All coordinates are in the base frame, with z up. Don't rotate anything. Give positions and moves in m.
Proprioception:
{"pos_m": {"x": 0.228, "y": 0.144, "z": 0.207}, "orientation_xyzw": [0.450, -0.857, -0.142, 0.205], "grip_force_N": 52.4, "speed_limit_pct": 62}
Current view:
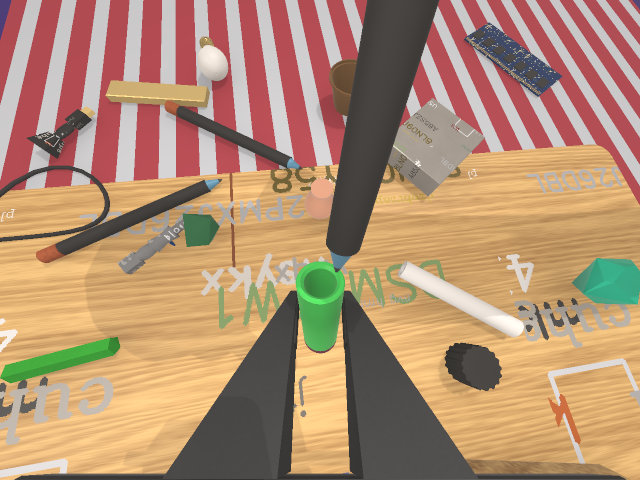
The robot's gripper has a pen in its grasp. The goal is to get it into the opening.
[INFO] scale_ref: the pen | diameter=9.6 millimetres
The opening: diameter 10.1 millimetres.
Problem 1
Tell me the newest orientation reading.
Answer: [0.450, -0.857, -0.142, 0.205]
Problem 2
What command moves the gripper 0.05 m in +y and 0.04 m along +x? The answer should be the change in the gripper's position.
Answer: {"x": 0.040, "y": 0.050, "z": 0.000}
